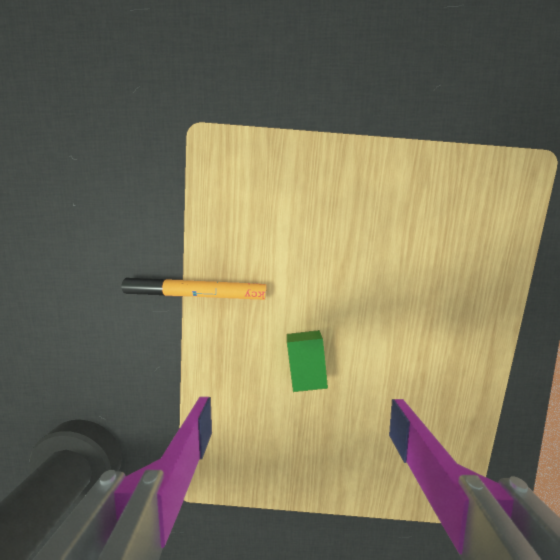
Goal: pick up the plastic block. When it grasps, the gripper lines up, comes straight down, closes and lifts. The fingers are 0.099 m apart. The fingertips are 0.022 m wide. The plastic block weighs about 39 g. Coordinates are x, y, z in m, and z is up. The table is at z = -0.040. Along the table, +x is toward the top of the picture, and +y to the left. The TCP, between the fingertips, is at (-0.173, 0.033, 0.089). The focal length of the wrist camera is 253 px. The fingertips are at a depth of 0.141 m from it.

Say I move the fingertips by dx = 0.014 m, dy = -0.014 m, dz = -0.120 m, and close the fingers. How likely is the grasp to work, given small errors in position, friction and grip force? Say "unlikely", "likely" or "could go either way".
unlikely

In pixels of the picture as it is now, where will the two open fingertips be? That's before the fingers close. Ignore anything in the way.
(258, 322) and (355, 323)

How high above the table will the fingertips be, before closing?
0.008 m
